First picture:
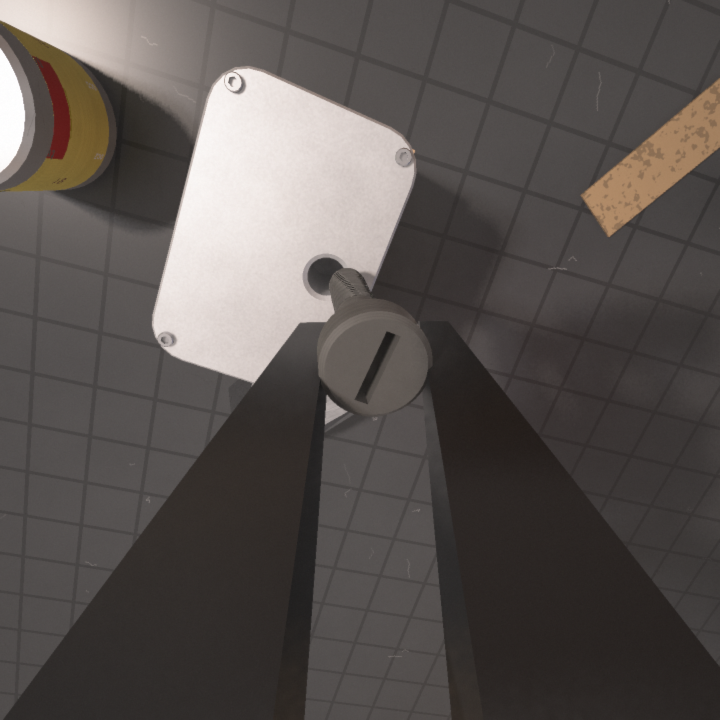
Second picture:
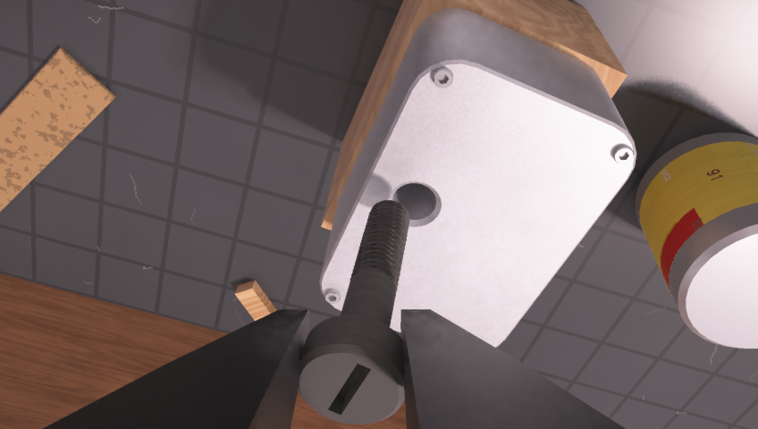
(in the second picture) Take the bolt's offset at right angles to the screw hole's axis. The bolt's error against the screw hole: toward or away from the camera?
Toward
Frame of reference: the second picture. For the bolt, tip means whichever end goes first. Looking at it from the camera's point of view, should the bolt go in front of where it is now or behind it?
behind
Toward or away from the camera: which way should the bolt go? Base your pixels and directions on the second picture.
Away from the camera
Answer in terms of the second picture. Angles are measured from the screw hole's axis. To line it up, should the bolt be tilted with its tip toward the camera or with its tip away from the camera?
Tilt it 2.3° with its tip toward the camera.
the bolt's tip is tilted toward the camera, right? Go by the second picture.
no
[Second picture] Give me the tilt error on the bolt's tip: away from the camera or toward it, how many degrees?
Away from the camera, 2.3°
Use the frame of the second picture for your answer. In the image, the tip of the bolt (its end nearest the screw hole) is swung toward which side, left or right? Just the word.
right
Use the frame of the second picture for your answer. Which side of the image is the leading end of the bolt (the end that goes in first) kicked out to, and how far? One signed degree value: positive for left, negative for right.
-3.8°
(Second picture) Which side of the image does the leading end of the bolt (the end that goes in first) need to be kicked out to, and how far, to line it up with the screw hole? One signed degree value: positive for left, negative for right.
3.8°
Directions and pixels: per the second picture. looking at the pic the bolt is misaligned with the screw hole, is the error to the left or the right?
to the left
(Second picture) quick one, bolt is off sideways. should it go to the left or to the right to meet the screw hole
to the right
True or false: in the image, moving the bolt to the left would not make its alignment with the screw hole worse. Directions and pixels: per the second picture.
False
